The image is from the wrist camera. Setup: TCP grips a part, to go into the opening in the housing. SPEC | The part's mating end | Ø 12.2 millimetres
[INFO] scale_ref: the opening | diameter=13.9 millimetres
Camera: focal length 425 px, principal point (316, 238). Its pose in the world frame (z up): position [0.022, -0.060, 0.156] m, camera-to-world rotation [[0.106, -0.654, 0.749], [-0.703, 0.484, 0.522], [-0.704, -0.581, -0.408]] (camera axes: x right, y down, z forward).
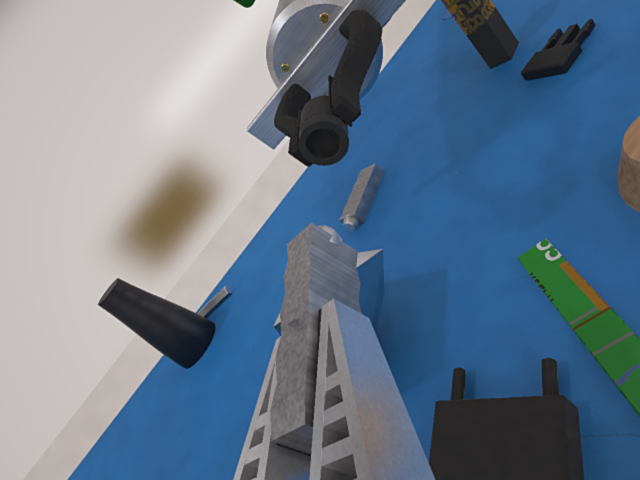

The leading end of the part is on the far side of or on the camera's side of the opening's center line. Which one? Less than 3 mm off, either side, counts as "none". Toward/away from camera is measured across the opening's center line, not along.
none

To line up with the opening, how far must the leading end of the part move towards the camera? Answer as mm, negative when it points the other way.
0.0

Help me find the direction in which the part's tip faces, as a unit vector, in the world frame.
[1.00, 0.03, 0.09]

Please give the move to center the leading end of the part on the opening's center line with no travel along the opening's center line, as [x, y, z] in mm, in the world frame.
[0.0, 0.0, 0.0]

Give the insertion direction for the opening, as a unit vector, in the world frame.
[1.00, 0.03, 0.09]

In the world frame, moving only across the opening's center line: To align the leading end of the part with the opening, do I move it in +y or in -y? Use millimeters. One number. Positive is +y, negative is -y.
0.0
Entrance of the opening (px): (323, 144)
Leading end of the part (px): (322, 236)
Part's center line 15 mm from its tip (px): (322, 271)
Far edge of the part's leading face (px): (322, 246)
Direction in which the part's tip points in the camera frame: [0.02, -0.69, 0.73]
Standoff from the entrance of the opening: 54.8 mm
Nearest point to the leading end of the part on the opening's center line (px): (322, 236)
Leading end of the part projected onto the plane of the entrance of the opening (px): (323, 144)
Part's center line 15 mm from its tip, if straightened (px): (322, 271)
